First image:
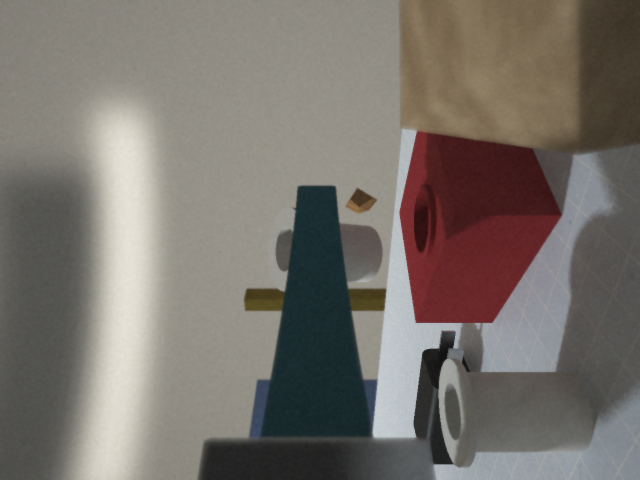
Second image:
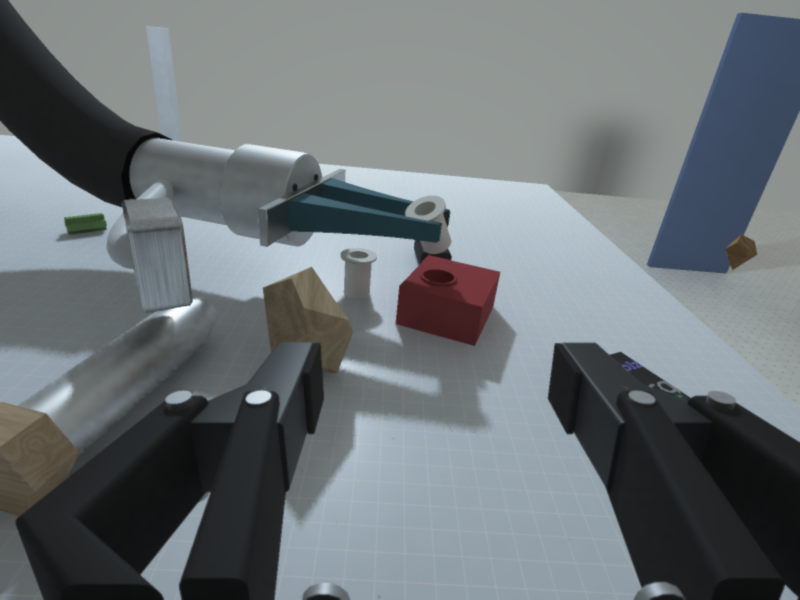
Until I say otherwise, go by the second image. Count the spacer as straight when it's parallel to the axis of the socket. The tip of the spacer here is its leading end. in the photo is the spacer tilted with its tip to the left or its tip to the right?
right

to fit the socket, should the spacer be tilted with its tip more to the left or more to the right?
left

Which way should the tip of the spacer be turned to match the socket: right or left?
Left

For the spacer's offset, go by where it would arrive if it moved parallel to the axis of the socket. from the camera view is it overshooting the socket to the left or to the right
to the left

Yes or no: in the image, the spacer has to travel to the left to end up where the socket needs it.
No

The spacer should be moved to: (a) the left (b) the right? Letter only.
b

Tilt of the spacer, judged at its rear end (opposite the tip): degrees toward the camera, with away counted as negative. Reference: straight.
22°

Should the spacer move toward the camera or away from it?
toward
